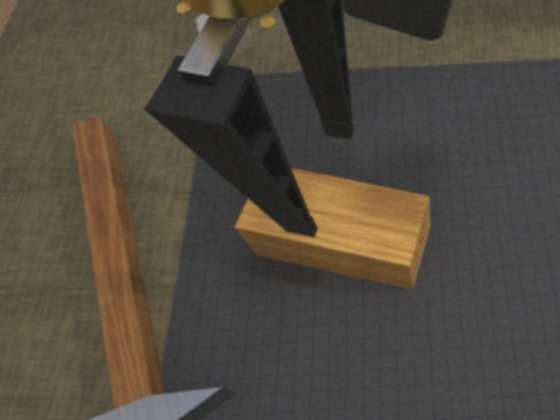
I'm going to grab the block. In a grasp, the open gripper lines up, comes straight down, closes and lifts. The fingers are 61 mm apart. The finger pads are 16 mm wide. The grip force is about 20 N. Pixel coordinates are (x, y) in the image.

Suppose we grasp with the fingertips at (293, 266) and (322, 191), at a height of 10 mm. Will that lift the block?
Yes
